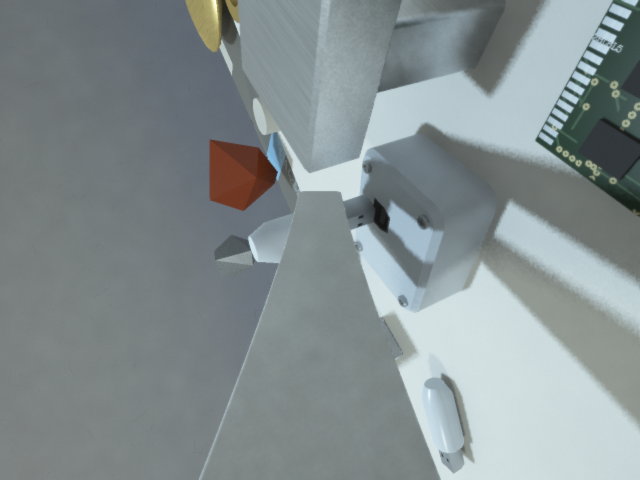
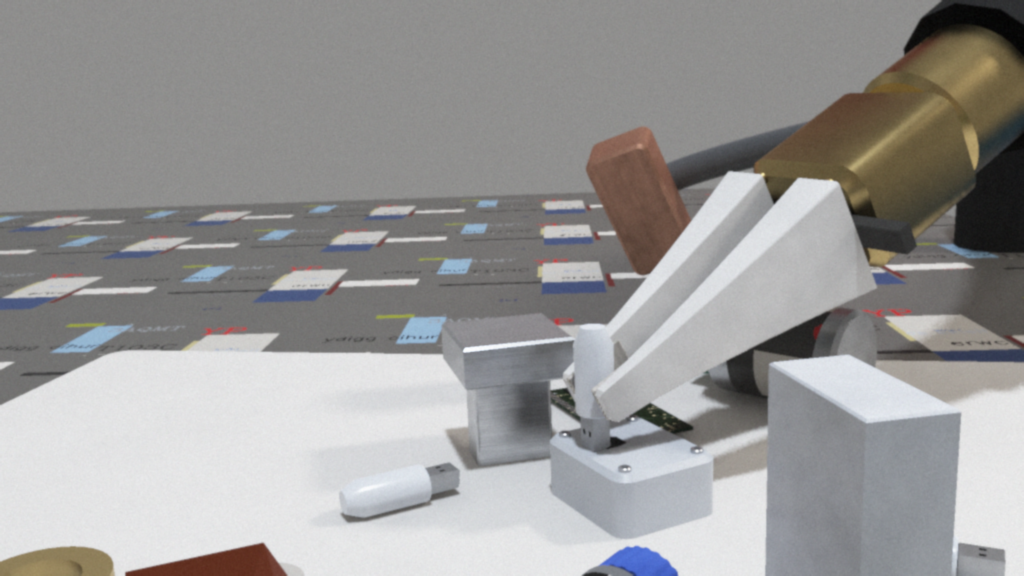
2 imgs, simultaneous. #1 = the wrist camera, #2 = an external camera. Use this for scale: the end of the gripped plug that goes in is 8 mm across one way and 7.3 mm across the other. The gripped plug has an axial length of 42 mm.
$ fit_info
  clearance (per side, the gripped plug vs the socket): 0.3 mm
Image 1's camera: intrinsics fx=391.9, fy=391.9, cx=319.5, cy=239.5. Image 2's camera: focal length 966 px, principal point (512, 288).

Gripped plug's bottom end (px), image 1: (369, 209)
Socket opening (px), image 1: (380, 217)
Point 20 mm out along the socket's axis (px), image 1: (327, 237)
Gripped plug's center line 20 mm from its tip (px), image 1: (316, 227)
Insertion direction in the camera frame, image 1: [0.89, -0.33, 0.32]
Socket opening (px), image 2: (610, 442)
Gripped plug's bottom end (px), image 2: (596, 446)
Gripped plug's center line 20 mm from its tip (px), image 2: (594, 390)
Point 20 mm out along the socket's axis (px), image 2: (609, 386)
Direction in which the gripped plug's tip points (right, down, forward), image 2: [0.05, 0.98, 0.19]
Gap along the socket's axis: 0.2 mm
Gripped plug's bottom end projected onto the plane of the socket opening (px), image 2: (596, 447)
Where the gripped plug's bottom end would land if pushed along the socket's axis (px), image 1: (369, 209)

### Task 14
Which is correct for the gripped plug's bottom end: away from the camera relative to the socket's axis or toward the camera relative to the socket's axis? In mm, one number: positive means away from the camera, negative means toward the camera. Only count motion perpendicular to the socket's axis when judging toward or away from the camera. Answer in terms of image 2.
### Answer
-4.7

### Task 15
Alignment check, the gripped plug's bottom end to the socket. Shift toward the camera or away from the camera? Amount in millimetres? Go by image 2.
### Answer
Away, 4.7 mm

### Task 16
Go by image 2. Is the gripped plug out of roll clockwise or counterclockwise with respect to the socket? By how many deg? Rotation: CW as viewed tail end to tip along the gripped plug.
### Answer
0°

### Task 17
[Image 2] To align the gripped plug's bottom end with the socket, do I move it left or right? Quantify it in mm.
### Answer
Right, 4.6 mm

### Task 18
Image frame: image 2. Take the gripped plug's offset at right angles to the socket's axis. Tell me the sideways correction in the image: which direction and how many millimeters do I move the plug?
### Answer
Right, 4.6 mm

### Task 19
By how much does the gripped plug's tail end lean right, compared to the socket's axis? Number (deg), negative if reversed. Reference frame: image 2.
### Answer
-1

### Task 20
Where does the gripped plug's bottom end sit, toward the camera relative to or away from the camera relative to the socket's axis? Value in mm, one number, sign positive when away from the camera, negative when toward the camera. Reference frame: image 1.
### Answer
5.4

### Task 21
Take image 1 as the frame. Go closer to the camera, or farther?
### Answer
Closer.
